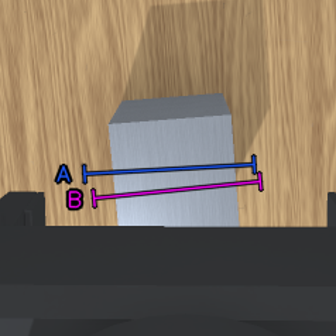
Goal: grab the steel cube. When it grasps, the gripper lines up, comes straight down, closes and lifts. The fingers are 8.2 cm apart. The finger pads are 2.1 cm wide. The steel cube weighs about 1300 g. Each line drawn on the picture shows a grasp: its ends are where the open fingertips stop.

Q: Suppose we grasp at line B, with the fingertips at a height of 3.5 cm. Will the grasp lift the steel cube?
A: Yes.
